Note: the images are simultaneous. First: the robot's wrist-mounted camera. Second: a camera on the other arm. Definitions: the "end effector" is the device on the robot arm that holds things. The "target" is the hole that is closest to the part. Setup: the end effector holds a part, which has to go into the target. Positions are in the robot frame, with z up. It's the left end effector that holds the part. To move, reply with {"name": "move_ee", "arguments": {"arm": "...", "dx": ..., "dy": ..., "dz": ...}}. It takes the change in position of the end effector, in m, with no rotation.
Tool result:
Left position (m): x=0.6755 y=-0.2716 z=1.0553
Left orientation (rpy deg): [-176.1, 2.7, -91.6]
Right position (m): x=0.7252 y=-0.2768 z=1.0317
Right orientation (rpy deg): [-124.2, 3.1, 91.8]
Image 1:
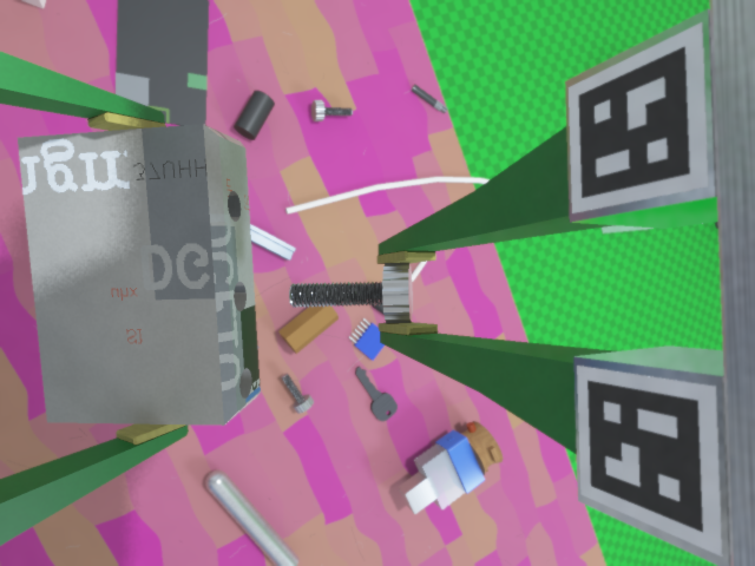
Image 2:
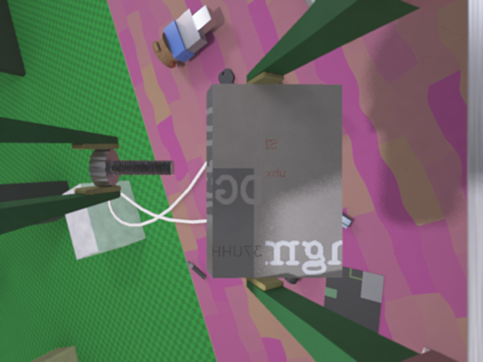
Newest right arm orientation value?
[-124.2, 3.1, 91.8]
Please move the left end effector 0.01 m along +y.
{"name": "move_ee", "arguments": {"arm": "left", "dx": 0.0000, "dy": 0.0100, "dz": 0.0000}}
